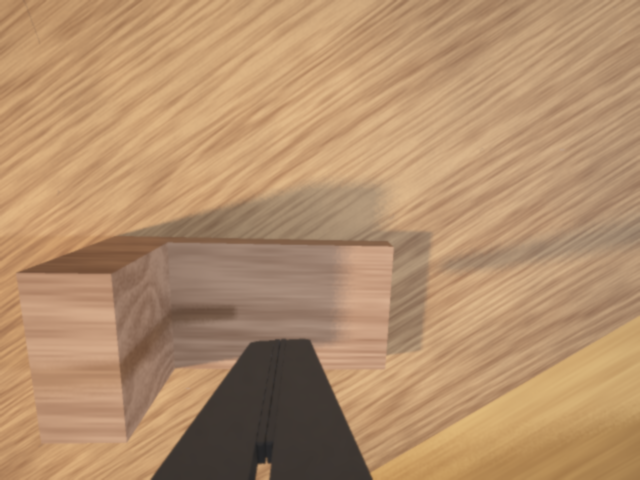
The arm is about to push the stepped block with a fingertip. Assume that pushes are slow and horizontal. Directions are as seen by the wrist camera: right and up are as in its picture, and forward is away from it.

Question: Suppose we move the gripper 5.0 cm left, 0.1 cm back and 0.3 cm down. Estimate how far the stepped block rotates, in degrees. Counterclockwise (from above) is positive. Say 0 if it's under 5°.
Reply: 0

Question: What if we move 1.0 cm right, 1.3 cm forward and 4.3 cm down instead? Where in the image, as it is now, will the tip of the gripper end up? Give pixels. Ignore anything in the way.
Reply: [315, 462]
